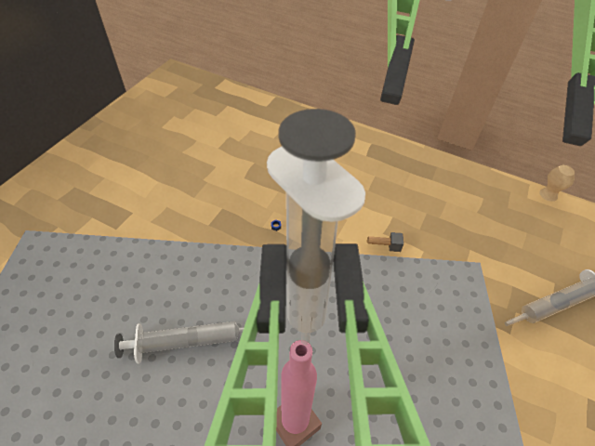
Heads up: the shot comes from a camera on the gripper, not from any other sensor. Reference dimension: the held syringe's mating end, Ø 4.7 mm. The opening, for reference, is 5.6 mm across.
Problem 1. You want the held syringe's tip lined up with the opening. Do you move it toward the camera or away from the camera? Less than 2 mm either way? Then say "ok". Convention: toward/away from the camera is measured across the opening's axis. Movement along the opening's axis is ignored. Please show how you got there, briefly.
Leading end at (305, 341), opening at (301, 350)
Gap along the axis ≈ 9.7 mm
Pushed straight in, it lands at (304, 349)
Its miss has a component of 1.4 px away from the camera
Scale that way ≈ 2.09 px/mm
Offset = 1.4 / 2.09 = 0.7 mm
Answer: ok
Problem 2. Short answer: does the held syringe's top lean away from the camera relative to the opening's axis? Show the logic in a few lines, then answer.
Leading end at (305, 341)
50 mm back along its center line: (308, 279)
If it were straight, that would be at (311, 284)
The difference has a component of 5.1 px away from the camera
At about 2.45 px/mm, that's 5.1 / 2.45 = 2.1 mm
Its top leans asin(2.1 / 50) = 2° that way, so its leading end points toward the camera
Answer: yes
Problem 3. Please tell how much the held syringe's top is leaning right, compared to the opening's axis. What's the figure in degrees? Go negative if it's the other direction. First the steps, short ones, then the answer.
Leading end at (305, 341)
50 mm back along its center line: (308, 279)
If it were straight, that would be at (311, 284)
The difference has a component of 2.8 px left
At about 2.82 px/mm, that's 2.8 / 2.82 = 1.0 mm
Its top leans asin(1.0 / 50) = 1° that way, so its leading end points right
Answer: -1
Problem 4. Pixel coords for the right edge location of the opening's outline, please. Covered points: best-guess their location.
(307, 351)
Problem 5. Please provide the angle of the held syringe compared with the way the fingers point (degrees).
84
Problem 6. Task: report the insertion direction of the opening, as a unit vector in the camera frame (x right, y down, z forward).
[-0.03, 0.62, 0.79]
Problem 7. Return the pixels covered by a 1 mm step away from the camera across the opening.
2.1
